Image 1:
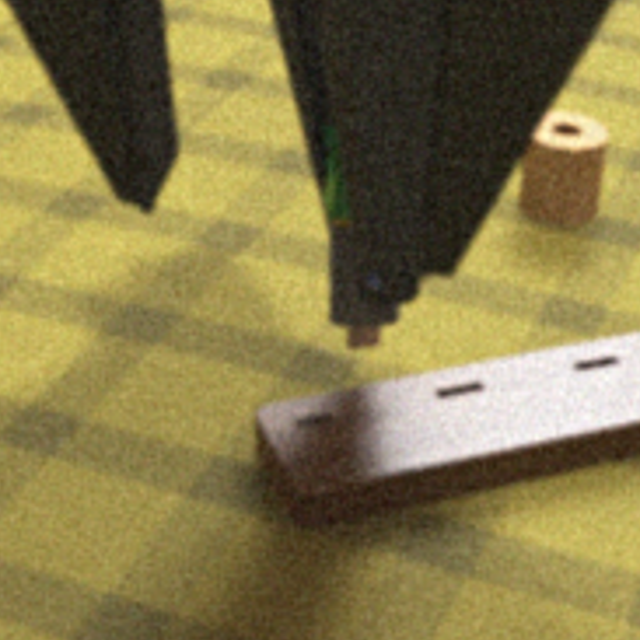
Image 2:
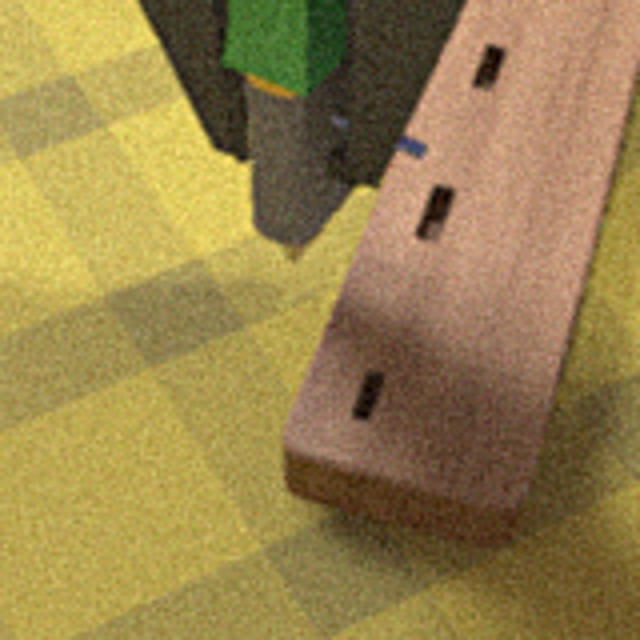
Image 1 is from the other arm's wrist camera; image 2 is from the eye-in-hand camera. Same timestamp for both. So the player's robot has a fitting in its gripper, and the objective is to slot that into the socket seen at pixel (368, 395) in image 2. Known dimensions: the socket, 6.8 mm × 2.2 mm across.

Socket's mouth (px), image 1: (313, 419)
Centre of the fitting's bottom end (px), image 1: (363, 346)
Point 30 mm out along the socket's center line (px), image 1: (315, 270)
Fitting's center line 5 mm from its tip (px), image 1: (363, 323)
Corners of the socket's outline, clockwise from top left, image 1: (293, 420), (330, 412), (334, 419), (297, 427)
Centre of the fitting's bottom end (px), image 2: (304, 245)
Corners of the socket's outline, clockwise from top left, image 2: (367, 368), (387, 373), (369, 423), (349, 418)
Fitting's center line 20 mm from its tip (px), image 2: (304, 106)
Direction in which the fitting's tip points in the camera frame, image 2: [-0.02, 0.55, 0.84]
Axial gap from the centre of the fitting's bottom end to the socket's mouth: 5.2 mm
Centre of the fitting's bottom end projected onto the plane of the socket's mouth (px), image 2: (303, 277)
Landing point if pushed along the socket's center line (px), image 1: (362, 370)
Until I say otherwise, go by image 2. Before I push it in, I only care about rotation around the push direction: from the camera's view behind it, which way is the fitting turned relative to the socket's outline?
Clockwise
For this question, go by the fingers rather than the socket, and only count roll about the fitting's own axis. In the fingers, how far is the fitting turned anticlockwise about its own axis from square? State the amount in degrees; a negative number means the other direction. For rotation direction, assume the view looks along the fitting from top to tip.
-15
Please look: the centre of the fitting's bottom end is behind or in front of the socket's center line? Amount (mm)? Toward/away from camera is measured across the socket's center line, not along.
15.9 mm behind
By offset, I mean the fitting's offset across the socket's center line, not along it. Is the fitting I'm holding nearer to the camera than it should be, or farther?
It's farther than it should be.
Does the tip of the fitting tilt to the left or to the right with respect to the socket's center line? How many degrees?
1° right
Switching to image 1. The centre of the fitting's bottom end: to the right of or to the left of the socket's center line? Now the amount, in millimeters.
8.5 mm right
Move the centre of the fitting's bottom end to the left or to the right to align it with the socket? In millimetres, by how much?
8.5 mm left
